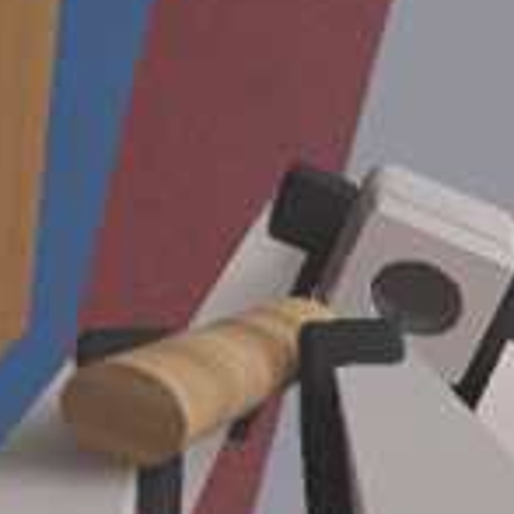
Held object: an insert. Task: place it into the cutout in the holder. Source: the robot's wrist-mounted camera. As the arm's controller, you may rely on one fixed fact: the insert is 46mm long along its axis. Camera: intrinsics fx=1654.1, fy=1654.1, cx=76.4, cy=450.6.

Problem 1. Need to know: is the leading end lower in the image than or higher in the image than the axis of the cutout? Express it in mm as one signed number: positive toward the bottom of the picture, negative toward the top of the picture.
-0.2
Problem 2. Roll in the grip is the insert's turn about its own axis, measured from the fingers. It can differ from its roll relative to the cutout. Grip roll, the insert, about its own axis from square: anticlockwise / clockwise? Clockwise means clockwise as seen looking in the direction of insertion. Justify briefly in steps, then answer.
Across its leading end, its midline runs from (290, 365) to (311, 301)
Square in the fingers, that would run from (302, 367) to (300, 299)
So it's rolled about 20° clockwise
Answer: clockwise
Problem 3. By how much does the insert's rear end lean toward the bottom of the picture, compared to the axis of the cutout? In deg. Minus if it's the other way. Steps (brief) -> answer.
Leading end at (301, 333)
30 mm back along its center line: (202, 378)
If it were straight, that would be at (264, 436)
The difference has a component of 52.5 px toward the top of the picture
At about 15.13 px/mm, that's 52.5 / 15.13 = 3.5 mm
Its rear end leans asin(3.5 / 30) = 7° that way, so its leading end points toward the bottom of the picture
Answer: -7
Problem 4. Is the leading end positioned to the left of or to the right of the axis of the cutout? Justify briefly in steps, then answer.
Leading end at (301, 333), cutout at (415, 299)
Gap along the axis ≈ 17.2 mm
Pushed straight in, it lands at (315, 292)
Its miss has a component of 99.9 px to the left
Scale that way ≈ 11.27 px/mm
Offset = 99.9 / 11.27 = 8.9 mm
Answer: left
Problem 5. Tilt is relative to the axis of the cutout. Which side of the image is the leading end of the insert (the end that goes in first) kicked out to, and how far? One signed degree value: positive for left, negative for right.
-8°
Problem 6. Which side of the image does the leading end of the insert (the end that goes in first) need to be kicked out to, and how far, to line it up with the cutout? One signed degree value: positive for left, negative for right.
8°
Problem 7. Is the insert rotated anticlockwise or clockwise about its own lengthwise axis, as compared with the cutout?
anticlockwise
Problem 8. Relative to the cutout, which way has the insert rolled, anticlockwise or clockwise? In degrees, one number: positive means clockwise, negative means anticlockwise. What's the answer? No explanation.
-6
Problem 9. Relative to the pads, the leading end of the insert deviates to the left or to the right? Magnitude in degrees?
14° right
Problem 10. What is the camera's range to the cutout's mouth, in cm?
15.2 cm
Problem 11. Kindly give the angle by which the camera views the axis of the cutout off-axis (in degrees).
11
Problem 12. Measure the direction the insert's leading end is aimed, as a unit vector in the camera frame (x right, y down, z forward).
[0.34, -0.16, 0.93]
